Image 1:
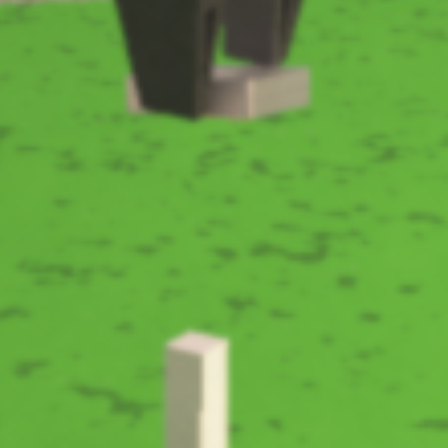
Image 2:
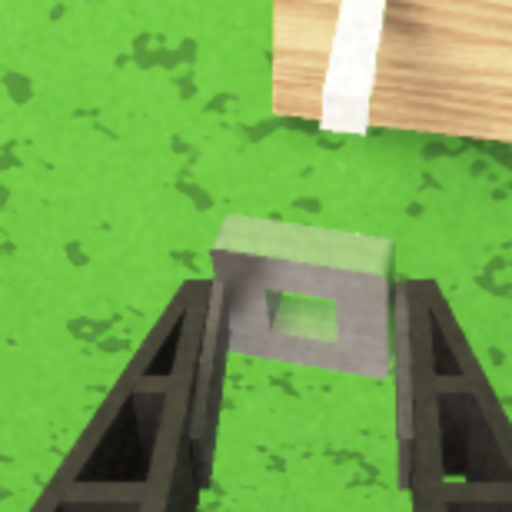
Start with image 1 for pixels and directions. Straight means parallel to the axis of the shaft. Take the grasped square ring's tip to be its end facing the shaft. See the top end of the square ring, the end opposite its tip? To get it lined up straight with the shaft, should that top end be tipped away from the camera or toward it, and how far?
Toward the camera, 8.7 degrees.
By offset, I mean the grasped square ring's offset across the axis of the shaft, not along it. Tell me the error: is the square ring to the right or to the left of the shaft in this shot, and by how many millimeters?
To the right, 3.2 millimeters
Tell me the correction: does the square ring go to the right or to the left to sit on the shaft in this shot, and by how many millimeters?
To the left, 3.2 millimeters
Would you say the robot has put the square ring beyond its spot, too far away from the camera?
No
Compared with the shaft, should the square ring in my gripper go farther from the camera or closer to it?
It should go farther from the camera.
